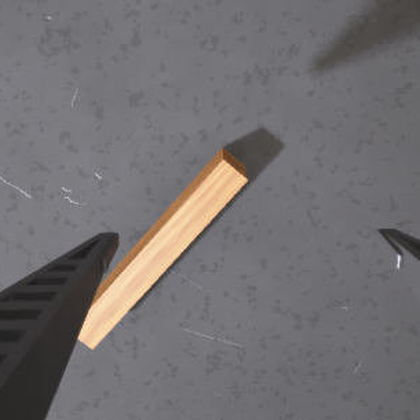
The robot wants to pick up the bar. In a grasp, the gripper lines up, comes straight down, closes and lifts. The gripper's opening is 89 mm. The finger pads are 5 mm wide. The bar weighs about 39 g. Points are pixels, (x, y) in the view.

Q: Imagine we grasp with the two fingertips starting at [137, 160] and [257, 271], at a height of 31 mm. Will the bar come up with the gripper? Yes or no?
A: No
